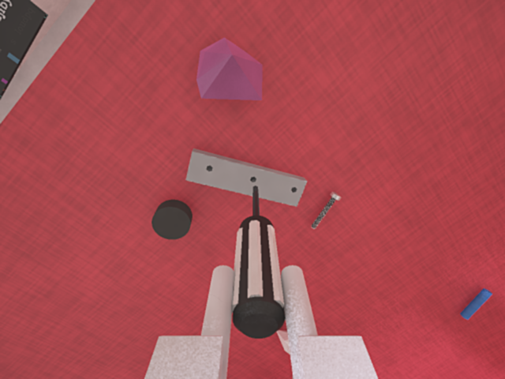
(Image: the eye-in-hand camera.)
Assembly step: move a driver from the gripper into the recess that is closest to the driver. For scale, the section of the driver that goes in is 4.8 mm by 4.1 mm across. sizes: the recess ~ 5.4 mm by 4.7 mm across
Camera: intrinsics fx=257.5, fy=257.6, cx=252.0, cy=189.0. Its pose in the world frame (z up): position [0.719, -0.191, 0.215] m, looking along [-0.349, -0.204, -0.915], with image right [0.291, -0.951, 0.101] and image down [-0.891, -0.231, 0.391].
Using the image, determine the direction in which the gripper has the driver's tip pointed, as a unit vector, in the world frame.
[0.08, -0.08, -0.99]
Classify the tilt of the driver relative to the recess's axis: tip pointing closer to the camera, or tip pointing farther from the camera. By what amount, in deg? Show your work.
If it were straight, the driver would be seen about 24° from end-on
It's seen about 26° from end-on
Its rear end leans 26 - 24 = 2° farther from the camera, so its tip points closer to the camera
Answer: Closer, 2 degrees
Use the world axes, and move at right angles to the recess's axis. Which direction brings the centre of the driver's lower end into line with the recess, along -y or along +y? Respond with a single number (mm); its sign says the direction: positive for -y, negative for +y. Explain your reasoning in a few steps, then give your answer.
Move right ≈ 0.2 mm, along [0.53, -0.85, 0.00]
Move farther from the camera ≈ -4.0 mm, along [-0.85, -0.53, 0.00]
y: 0.2 × -0.85 + -4.0 × -0.53 = 2.0 mm
Answer: -2.0
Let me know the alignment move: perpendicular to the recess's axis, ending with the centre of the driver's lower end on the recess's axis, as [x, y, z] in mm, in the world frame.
[3.5, 1.9, 0.0]
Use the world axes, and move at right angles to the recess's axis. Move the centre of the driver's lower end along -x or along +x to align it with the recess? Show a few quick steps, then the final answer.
Move right ≈ 0.2 mm, along [0.53, -0.85, 0.00]
Move farther from the camera ≈ -4.0 mm, along [-0.85, -0.53, 0.00]
x: 0.2 × 0.53 + -4.0 × -0.85 = 3.5 mm
Answer: +x
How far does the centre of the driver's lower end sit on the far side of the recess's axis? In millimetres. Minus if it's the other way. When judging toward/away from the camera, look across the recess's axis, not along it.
4.0
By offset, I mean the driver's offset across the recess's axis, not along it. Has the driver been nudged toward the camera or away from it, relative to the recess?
Away from it
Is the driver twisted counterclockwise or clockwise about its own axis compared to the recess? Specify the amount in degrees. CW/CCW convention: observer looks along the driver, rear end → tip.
Hard to tell from this view: somewhere between 5 degrees counterclockwise and 48 degrees counterclockwise. I'd look again from closer, or from another side.
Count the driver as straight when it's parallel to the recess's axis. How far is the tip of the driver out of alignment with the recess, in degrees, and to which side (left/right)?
6 degrees, right
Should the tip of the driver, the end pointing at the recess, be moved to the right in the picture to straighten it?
No
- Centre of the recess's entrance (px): (253, 179)
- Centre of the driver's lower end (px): (255, 188)
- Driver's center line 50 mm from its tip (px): (256, 223)
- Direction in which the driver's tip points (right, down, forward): [0.00, -0.44, 0.90]
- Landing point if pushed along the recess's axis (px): (254, 183)
